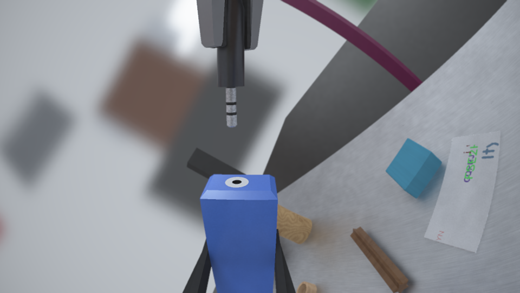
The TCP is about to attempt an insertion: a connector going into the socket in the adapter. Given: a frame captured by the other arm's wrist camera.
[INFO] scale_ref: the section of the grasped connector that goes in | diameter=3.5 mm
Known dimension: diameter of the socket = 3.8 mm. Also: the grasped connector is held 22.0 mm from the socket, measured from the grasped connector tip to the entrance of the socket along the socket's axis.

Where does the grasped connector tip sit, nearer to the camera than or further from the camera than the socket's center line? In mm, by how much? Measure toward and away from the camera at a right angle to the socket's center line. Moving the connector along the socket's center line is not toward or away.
Nearer, 0.7 mm

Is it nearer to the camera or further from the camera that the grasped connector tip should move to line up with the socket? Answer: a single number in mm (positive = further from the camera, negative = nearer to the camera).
0.7

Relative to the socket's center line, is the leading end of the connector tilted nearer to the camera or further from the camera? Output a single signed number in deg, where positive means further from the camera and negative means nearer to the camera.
0

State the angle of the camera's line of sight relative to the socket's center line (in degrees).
64 degrees

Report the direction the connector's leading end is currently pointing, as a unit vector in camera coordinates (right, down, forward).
[0.00, 0.95, 0.30]

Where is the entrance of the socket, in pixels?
(236, 182)

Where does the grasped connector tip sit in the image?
(231, 126)

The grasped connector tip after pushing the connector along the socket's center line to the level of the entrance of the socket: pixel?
(234, 182)
